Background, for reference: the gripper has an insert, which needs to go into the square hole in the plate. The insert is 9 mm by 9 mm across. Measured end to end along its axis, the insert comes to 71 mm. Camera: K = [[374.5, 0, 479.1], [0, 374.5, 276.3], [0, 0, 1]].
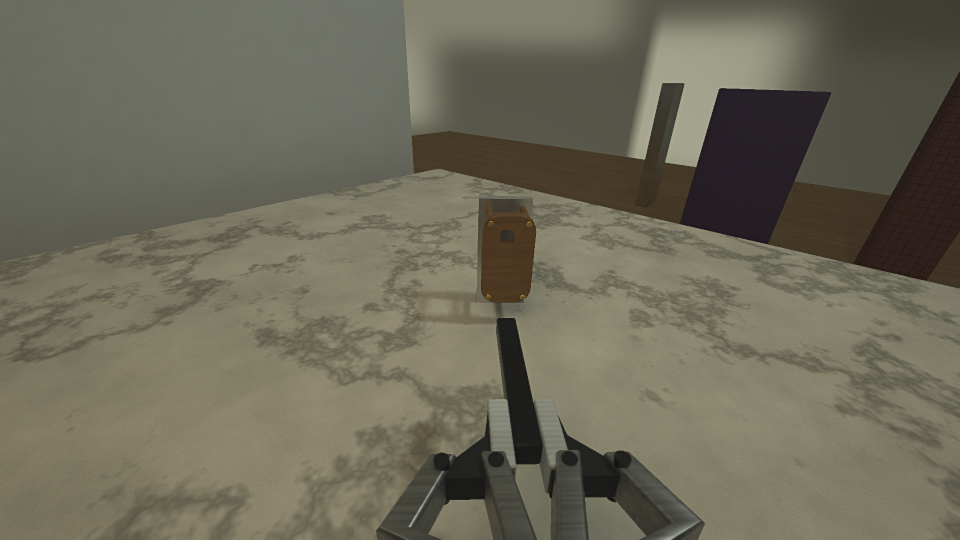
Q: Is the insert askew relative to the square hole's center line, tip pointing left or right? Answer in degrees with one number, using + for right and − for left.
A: -1
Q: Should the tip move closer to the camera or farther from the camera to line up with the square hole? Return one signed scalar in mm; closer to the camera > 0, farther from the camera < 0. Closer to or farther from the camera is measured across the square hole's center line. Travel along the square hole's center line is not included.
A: 6
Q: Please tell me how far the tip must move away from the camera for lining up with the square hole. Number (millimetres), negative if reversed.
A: -6
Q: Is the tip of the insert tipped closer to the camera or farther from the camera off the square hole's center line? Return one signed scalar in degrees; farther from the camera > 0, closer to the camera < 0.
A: 3
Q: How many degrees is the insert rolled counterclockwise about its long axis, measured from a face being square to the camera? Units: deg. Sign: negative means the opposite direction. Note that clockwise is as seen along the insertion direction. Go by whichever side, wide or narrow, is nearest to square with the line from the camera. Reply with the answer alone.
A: -11
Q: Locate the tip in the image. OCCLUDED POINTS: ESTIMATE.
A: (505, 325)
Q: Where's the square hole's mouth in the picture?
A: (507, 236)
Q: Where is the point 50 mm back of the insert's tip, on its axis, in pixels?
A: (518, 404)
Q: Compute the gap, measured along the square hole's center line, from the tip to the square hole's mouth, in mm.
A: 89 mm
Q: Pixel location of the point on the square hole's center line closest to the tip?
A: (526, 310)
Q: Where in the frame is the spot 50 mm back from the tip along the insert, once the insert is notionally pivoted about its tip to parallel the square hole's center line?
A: (518, 409)
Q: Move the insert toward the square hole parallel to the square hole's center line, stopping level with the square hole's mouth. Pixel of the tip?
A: (493, 248)
